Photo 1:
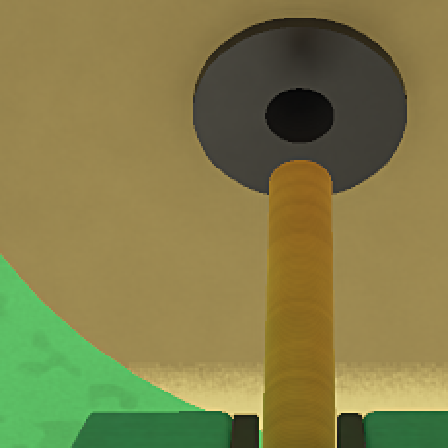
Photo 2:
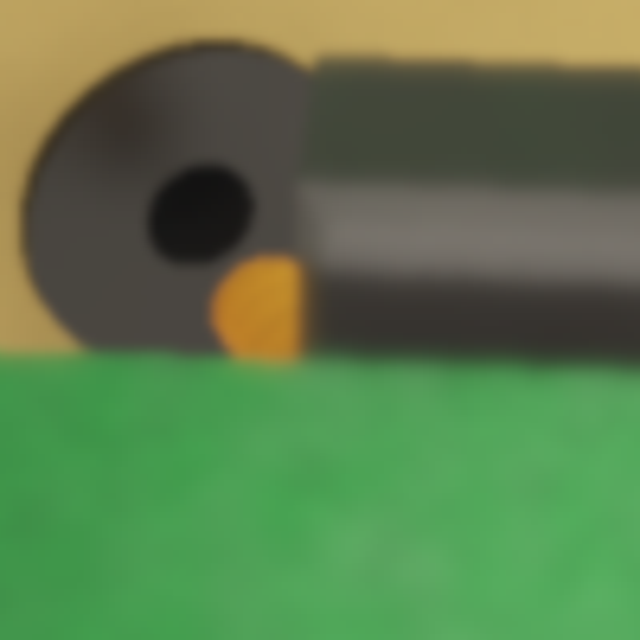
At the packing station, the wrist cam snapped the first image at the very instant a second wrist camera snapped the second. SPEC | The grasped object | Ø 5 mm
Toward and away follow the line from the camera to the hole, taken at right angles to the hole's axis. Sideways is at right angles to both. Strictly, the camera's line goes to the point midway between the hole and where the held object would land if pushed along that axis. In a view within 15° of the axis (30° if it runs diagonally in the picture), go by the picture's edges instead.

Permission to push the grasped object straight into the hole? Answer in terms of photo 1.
Yes. It's lined up and straight, so guide it straight in.

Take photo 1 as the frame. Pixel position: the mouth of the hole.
(299, 116)

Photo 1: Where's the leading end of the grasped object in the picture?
(300, 184)

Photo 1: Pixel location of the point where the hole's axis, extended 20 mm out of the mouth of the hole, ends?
(300, 275)

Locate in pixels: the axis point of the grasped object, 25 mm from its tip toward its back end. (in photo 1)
(299, 412)

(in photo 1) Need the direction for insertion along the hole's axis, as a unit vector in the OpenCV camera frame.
[0.00, -0.61, 0.79]

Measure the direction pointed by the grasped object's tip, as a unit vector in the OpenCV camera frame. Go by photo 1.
[0.00, -0.61, 0.79]

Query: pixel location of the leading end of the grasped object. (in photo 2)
(262, 303)

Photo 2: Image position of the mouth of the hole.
(200, 215)

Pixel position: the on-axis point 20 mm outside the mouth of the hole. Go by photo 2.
(349, 409)

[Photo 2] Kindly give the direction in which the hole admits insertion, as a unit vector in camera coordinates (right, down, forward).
[-0.42, -0.51, 0.75]

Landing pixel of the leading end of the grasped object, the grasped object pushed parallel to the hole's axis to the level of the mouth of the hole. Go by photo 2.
(195, 215)

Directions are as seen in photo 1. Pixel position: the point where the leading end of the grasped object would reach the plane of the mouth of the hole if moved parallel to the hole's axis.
(300, 113)
